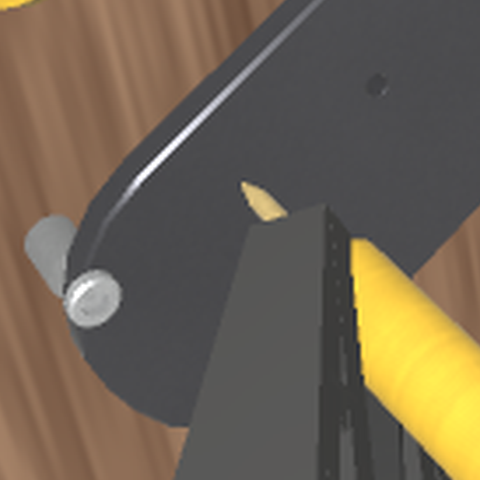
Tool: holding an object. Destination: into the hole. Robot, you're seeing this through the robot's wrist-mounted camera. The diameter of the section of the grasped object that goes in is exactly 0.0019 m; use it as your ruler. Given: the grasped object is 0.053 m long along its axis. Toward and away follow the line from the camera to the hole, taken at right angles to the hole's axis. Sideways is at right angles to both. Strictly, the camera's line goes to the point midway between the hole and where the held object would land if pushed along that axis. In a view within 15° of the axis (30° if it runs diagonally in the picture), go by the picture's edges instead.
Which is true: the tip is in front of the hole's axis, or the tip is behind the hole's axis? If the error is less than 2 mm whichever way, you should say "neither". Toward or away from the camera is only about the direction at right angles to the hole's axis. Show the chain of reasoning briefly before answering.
Tip at (242, 182), hole at (377, 86)
Gap along the axis ≈ 2.1 mm
Pushed straight in, it lands at (231, 171)
Its miss has a component of 53.4 px toward the viewer
Scale that way ≈ 7.79 px/mm
Offset = 53.4 / 7.79 = 6.9 mm
Answer: in front
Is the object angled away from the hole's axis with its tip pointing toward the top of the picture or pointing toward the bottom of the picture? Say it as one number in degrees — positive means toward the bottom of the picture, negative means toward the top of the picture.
0
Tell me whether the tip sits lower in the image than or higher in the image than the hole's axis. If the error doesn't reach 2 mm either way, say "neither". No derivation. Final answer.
lower
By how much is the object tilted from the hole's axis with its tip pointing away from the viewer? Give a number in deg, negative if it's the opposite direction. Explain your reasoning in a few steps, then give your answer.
Tip at (242, 182)
30 mm back along its center line: (444, 388)
If it were straight, that would be at (430, 377)
The difference has a component of 19.3 px away from the viewer
At about 8.34 px/mm, that's 19.3 / 8.34 = 2.3 mm
Its tail end leans asin(2.3 / 30) = 4° that way, so its tip points toward the viewer
Answer: -4
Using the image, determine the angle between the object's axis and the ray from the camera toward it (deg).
47°
